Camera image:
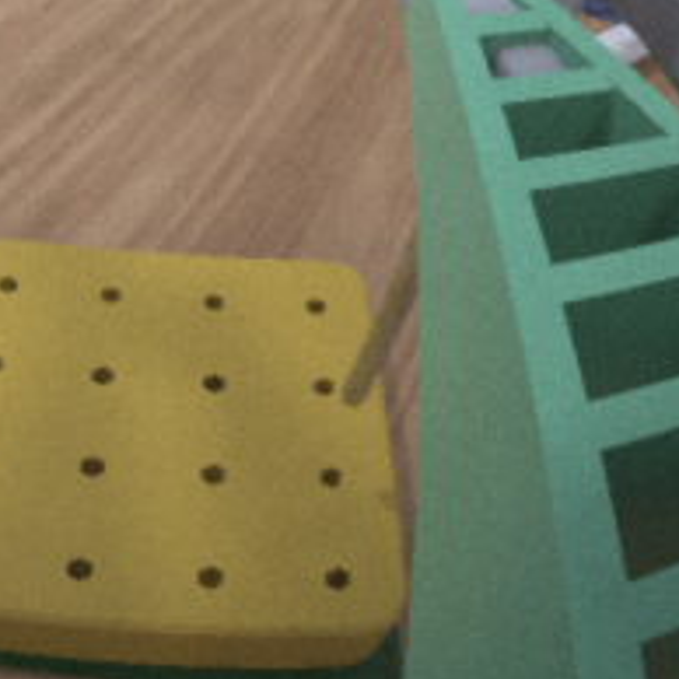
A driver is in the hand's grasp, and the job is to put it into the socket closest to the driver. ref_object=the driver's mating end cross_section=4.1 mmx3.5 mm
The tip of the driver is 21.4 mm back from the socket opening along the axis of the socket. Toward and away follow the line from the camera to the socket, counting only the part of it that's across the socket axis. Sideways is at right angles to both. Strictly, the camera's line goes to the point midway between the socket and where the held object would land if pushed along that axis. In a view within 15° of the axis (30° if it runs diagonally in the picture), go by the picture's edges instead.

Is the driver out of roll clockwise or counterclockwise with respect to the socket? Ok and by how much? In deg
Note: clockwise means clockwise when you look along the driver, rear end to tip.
Unclear from this view: probably between 13° clockwise and 28° counterclockwise. I'd look again from closer, or from another side.
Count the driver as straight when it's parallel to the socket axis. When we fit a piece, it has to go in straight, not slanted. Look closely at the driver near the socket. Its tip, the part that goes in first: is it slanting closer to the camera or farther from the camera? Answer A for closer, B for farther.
B
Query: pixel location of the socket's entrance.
x=331, y=477
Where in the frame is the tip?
x=352, y=397
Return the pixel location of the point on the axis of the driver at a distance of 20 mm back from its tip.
x=386, y=328
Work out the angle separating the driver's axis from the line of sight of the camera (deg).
32
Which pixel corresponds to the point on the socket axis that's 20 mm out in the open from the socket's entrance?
x=363, y=407
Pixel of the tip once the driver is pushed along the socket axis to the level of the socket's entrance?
x=319, y=473
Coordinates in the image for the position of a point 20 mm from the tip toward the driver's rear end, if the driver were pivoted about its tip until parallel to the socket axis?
x=387, y=311
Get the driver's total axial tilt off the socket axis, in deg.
9
